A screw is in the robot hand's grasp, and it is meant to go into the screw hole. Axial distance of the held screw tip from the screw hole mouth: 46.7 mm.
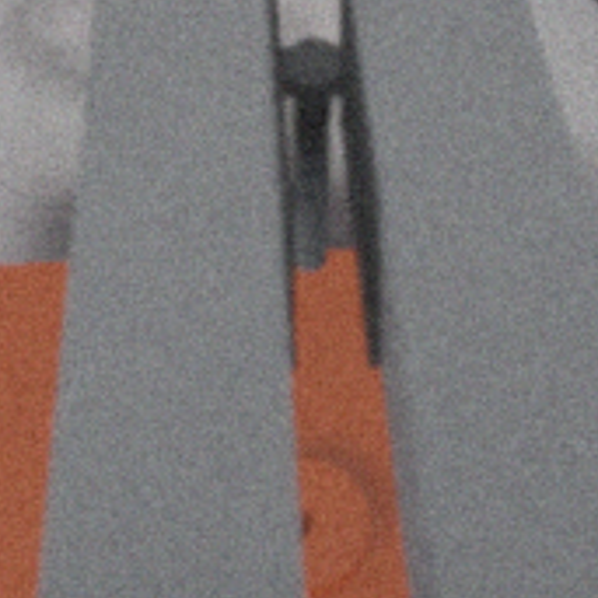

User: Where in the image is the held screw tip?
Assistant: [309, 258]
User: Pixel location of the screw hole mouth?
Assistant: [296, 521]
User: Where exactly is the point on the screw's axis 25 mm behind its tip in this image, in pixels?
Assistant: [312, 77]
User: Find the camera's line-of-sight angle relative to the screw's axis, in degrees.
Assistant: 32°
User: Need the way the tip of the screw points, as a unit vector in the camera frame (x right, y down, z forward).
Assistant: [0.03, 0.62, 0.78]
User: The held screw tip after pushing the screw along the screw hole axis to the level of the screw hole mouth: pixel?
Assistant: [306, 529]
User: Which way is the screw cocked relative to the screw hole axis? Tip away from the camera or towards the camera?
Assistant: away
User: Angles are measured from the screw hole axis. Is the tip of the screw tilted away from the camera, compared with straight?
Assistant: Yes
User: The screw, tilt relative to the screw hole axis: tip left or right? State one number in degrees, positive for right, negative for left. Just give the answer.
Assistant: 0
